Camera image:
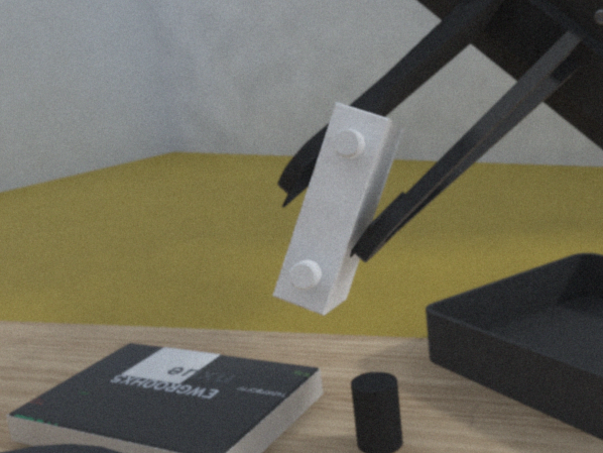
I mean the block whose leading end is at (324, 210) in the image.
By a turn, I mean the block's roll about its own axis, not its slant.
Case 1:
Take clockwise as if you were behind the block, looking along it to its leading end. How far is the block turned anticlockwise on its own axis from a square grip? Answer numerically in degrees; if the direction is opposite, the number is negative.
-22
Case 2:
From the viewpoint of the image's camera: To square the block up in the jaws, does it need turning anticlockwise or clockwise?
Clockwise
